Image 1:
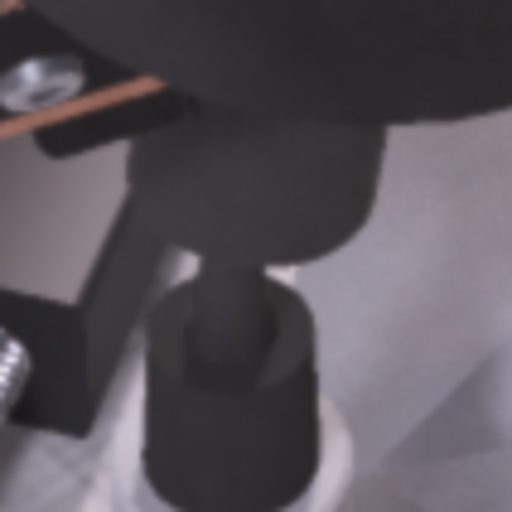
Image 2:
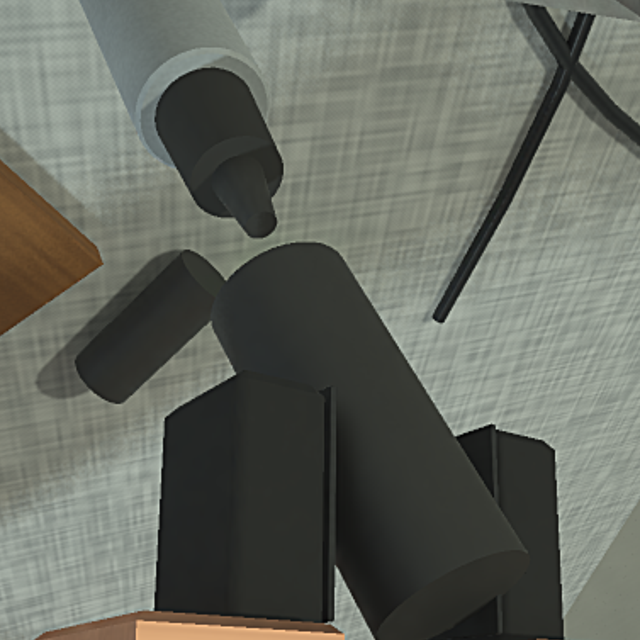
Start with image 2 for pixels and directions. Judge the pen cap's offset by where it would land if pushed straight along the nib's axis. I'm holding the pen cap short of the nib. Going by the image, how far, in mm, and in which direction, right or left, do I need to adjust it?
2.0 mm, right
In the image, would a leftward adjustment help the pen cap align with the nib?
No
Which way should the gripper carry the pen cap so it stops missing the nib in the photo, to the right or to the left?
It should carry it to the right.
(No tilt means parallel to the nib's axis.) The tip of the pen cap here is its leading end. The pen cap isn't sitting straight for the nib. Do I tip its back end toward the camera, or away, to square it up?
Toward
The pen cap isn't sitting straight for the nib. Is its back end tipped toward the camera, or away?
Away
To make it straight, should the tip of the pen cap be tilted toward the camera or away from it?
The tip should be tilted 6° away from the camera.
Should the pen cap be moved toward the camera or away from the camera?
toward the camera
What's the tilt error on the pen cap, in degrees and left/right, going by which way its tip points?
3° left
